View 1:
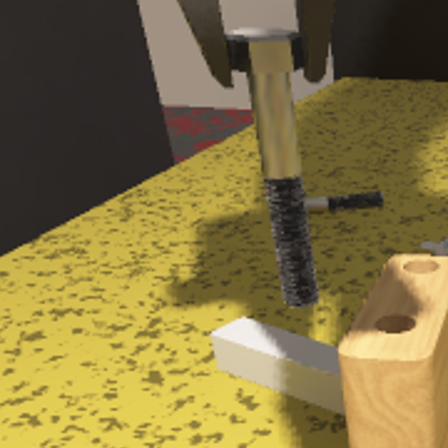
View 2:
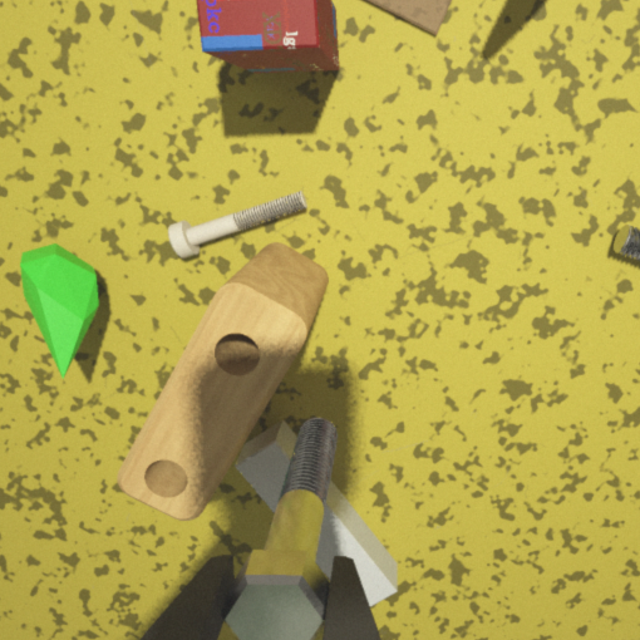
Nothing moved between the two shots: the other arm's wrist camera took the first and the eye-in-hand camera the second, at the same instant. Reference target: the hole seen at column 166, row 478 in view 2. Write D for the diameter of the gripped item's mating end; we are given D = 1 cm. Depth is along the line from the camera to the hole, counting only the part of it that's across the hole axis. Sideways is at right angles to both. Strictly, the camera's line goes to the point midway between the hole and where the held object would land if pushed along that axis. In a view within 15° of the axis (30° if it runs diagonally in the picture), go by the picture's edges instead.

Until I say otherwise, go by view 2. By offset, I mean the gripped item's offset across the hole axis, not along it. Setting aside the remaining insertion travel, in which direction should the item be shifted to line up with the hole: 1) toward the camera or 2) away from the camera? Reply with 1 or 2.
2
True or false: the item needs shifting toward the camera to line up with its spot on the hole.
False
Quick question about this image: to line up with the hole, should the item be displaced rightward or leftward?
It should be displaced leftward.
